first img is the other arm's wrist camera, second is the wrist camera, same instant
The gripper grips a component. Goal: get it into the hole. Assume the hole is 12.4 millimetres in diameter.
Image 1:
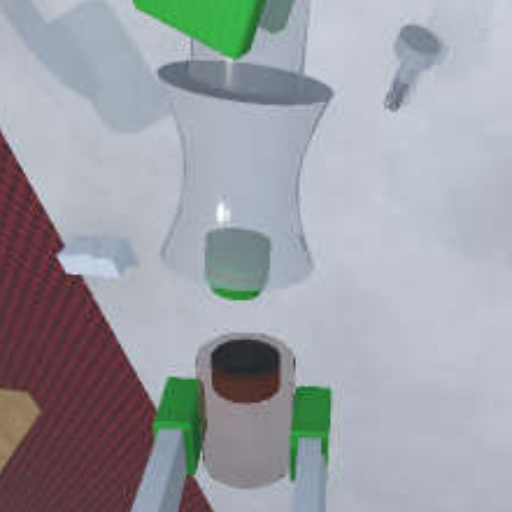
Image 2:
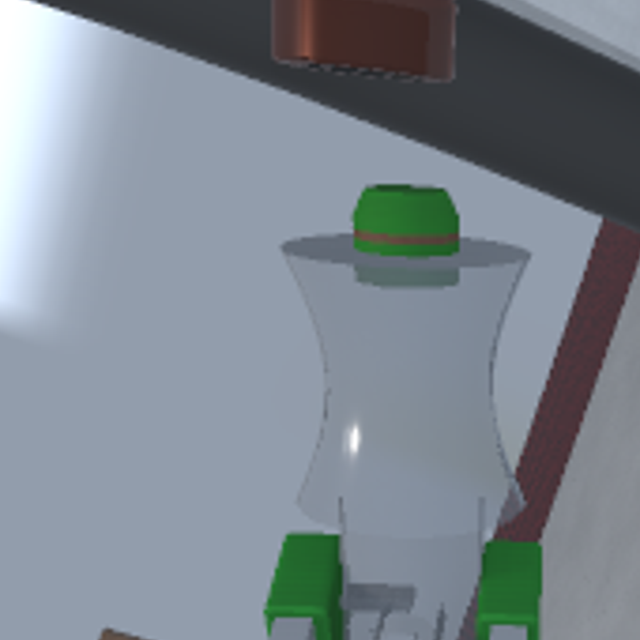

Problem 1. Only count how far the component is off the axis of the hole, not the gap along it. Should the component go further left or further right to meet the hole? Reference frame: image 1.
right
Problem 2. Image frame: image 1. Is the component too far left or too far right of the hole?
left
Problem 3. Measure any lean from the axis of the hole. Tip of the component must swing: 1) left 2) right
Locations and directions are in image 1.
2
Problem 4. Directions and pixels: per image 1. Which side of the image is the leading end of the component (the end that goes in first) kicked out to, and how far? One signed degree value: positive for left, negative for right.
4°
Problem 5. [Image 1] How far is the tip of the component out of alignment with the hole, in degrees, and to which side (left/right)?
4 degrees, left
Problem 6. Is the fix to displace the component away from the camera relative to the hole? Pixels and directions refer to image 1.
No
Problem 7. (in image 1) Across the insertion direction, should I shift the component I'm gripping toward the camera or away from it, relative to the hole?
I should shift it toward the camera.
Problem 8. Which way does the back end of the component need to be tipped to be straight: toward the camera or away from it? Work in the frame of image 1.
The back end needs to be tipped toward the camera.
